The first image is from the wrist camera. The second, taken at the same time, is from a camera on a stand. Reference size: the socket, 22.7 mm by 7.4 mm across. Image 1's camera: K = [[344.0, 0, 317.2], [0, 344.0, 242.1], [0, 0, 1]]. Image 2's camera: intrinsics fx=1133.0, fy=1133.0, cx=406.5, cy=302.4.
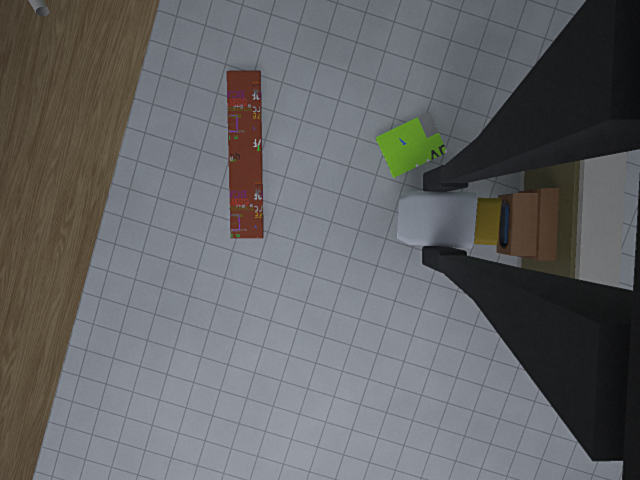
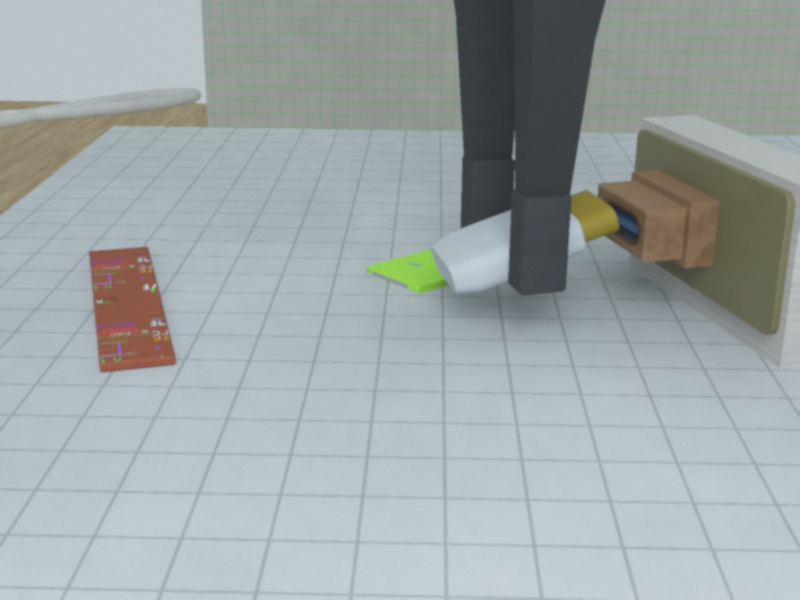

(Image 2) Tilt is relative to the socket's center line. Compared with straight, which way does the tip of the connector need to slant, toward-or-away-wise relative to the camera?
Away from the camera
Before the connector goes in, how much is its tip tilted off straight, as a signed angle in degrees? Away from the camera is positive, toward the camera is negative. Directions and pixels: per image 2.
-9°
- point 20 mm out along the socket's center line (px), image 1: (463, 224)
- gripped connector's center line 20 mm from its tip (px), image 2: (533, 235)
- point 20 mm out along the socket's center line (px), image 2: (551, 226)
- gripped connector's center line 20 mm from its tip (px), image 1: (453, 219)
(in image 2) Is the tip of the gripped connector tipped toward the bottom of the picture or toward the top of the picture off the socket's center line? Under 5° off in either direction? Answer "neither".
up
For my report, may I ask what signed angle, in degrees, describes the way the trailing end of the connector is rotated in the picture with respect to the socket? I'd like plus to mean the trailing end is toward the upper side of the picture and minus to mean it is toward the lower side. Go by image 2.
-16°
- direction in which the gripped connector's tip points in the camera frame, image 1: [0.95, 0.07, -0.30]
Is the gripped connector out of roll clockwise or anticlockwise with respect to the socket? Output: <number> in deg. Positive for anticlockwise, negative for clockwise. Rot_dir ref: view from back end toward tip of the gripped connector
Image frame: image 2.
0
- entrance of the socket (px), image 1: (504, 224)
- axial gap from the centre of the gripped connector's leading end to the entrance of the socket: 4.7 mm
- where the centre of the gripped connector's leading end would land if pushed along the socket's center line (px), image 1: (508, 221)
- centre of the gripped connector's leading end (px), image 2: (602, 209)
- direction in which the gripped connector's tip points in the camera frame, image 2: [0.93, -0.35, 0.10]
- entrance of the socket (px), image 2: (619, 221)
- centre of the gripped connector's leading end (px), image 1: (498, 221)
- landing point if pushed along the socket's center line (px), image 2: (618, 208)
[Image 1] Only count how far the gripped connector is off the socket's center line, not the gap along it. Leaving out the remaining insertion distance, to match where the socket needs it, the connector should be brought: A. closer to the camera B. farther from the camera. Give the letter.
B
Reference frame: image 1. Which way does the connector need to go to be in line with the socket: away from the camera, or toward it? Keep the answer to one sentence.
It needs to go away from the camera.
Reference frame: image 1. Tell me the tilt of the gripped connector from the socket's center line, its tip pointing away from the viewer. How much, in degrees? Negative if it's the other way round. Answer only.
-18
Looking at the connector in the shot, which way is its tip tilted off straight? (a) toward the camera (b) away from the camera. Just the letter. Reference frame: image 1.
a
